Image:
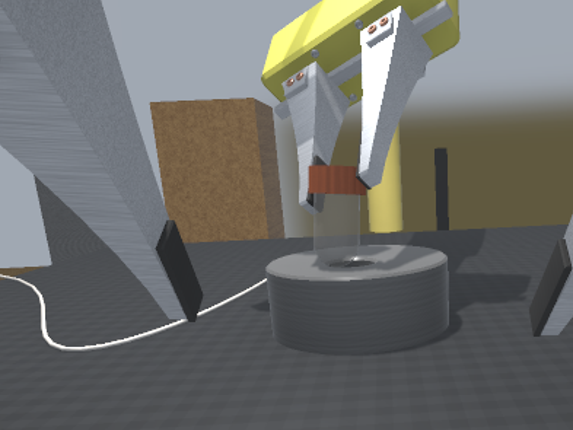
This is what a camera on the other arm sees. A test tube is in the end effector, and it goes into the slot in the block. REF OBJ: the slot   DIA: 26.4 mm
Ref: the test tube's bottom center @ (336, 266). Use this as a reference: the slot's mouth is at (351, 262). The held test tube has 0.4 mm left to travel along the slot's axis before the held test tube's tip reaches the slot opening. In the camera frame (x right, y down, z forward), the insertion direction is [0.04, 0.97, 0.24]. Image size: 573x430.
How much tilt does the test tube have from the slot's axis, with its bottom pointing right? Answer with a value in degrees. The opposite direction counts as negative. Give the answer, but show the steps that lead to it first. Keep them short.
Bottom at (336, 266)
50 mm back along its center line: (337, 169)
If it were straight, that would be at (328, 169)
The difference has a component of 8.7 px right
At about 1.99 px/mm, that's 8.7 / 1.99 = 4.4 mm
Its back end leans asin(4.4 / 50) = 5° that way, so its bottom points left
So: -5
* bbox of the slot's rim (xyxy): [327, 257, 375, 266]
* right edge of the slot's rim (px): (375, 260)
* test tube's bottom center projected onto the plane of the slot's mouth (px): (336, 267)
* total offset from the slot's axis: 15.4 mm
